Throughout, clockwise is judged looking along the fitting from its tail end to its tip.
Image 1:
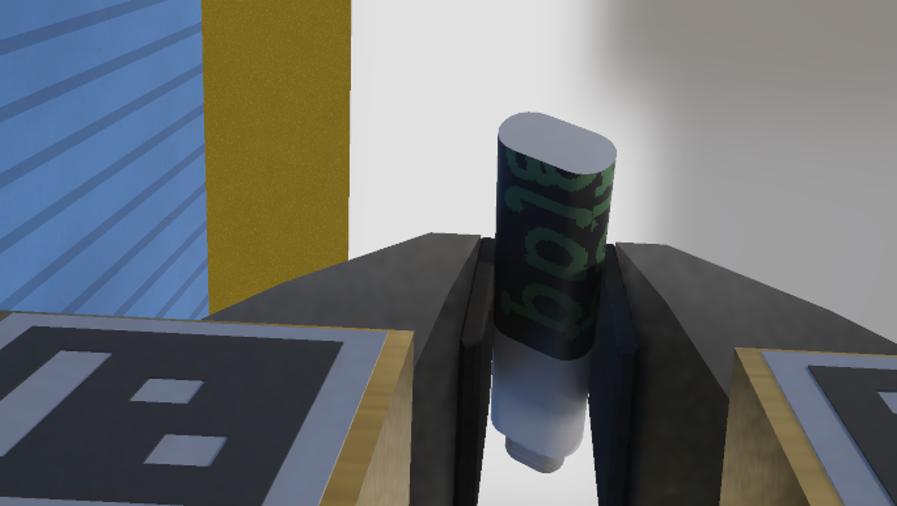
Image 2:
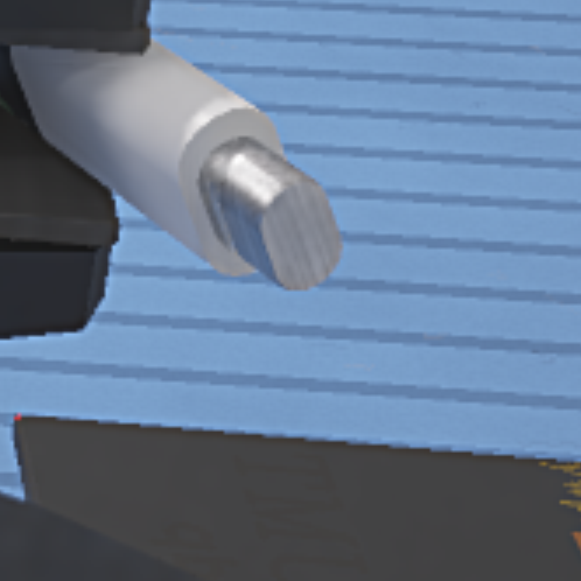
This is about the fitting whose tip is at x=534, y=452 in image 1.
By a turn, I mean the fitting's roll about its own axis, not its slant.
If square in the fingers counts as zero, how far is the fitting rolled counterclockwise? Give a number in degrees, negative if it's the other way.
-28
